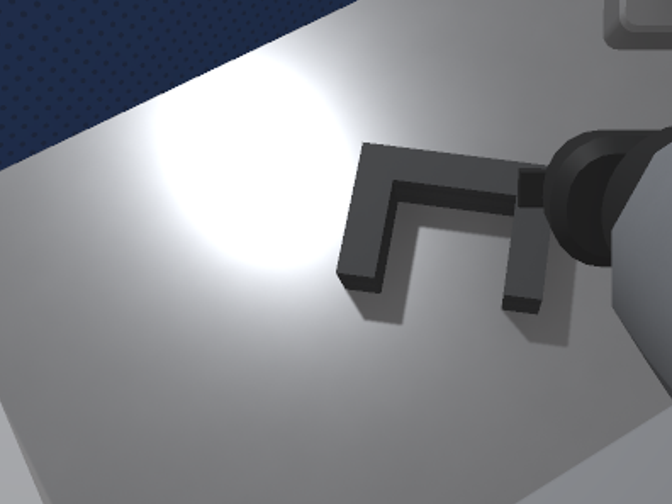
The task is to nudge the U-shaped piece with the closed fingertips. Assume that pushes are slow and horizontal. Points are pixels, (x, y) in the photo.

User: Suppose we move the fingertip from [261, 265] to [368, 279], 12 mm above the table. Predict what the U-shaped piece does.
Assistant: It slides, and turns counterclockwise by about 10° (seen from above).
